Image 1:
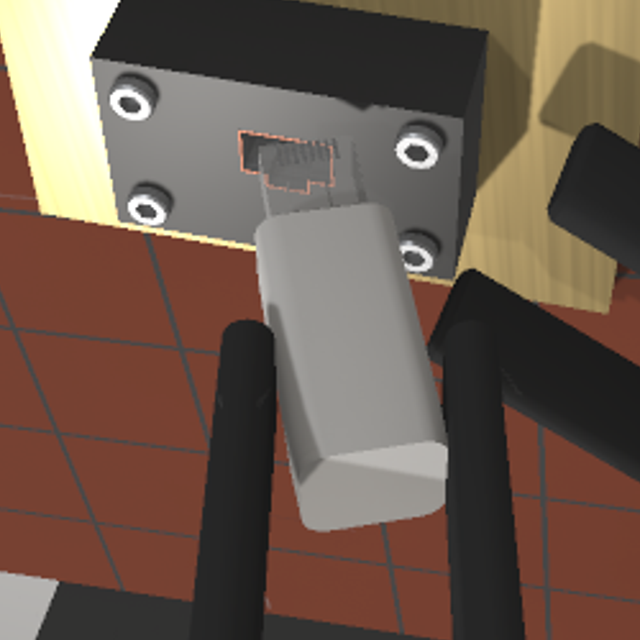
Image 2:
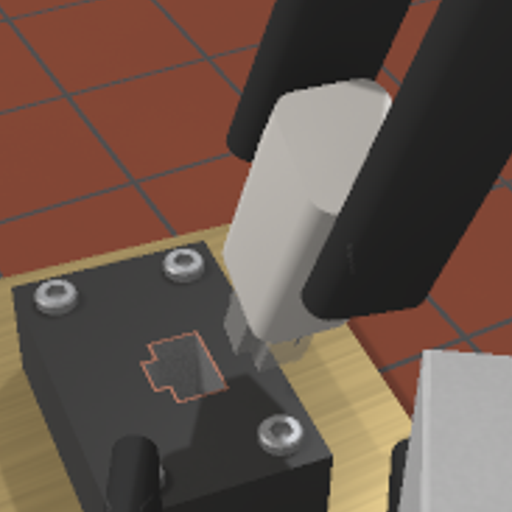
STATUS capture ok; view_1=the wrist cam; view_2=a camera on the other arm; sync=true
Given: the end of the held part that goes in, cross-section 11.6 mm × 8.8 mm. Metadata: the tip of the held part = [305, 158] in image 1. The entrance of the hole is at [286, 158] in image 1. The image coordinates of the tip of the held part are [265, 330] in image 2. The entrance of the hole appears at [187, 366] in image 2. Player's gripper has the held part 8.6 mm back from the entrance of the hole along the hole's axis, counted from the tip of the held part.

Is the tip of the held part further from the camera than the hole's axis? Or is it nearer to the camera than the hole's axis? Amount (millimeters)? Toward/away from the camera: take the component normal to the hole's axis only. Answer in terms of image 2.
1 mm nearer
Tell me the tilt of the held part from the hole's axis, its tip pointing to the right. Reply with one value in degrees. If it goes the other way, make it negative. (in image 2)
-9
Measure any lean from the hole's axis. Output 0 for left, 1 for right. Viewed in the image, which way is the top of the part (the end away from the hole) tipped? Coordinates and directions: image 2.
1
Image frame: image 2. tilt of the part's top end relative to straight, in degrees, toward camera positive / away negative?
+22°
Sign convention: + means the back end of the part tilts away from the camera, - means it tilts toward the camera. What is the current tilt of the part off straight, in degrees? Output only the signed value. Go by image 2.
-22
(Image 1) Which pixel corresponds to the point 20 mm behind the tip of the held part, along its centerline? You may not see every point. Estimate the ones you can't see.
[330, 278]
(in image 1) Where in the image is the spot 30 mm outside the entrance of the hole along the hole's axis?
[220, 331]
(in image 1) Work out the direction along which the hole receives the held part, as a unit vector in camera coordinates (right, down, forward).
[0.21, -0.72, 0.66]
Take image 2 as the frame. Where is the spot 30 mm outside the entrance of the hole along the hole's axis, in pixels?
[184, 204]
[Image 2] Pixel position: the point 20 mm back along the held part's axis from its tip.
[294, 265]
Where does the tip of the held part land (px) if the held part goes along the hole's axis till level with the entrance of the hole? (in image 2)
[263, 372]
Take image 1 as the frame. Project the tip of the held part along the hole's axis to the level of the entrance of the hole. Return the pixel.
[322, 111]
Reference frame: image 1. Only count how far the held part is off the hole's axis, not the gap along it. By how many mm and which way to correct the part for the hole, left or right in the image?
2 mm left
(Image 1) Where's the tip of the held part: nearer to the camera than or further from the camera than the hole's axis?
nearer
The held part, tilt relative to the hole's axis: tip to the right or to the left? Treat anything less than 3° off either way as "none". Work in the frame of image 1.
left
